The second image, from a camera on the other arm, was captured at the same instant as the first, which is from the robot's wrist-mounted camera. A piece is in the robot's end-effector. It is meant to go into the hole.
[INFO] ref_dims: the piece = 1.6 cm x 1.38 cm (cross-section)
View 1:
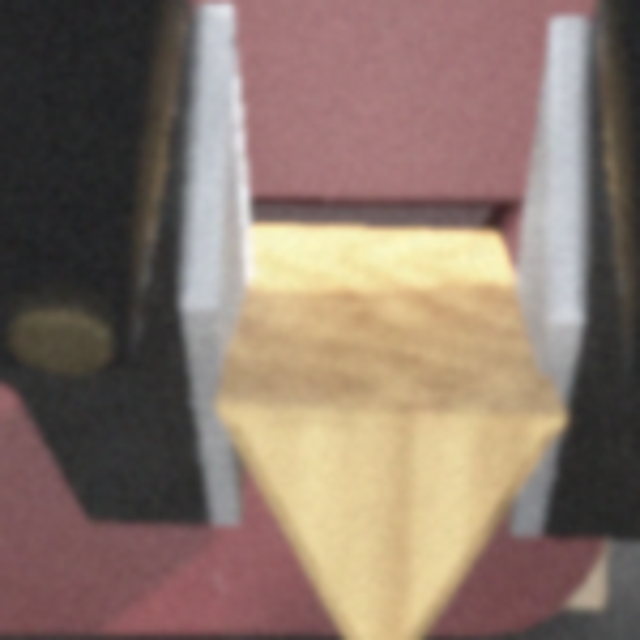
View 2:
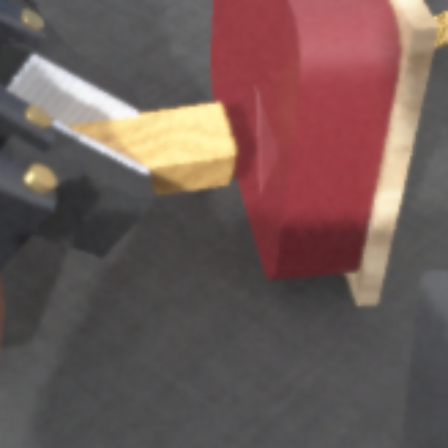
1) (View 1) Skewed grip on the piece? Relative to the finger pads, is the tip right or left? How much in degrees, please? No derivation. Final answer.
1° left

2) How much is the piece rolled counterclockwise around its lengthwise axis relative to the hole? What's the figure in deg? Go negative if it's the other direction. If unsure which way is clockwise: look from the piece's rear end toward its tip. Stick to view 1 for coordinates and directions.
-2

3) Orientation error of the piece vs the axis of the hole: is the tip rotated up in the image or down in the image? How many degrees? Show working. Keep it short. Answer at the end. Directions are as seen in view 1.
Tip at (372, 300)
30 mm back along its center line: (380, 411)
If it were straight, that would be at (375, 359)
The difference has a component of 52.3 px down in the image
At about 19.16 px/mm, that's 52.3 / 19.16 = 2.7 mm
Its rear end leans asin(2.7 / 30) = 5° that way, so its tip points up in the image
=> 5° up

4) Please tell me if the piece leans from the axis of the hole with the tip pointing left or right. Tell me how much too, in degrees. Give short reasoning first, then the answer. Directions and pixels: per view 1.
Tip at (372, 300)
30 mm back along its center line: (380, 411)
If it were straight, that would be at (375, 359)
The difference has a component of 5.3 px right
At about 18.55 px/mm, that's 5.3 / 18.55 = 0.3 mm
Its rear end leans asin(0.3 / 30) = 1° that way, so its tip points left
=> 1° left
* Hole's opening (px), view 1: (370, 293)
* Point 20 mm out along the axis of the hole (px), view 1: (371, 327)
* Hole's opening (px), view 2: (264, 145)
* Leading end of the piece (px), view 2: (231, 147)
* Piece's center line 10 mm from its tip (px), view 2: (179, 154)
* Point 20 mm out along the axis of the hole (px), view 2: (159, 152)
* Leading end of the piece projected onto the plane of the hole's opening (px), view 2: (264, 145)
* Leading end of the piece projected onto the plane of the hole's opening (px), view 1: (372, 291)

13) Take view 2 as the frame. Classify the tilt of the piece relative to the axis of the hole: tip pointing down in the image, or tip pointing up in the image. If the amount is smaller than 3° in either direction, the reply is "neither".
Up

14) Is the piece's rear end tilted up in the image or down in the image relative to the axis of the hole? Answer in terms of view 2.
Down

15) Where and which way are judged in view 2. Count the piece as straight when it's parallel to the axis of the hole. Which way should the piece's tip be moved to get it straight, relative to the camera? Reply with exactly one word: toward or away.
away

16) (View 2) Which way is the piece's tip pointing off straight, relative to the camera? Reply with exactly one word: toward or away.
toward
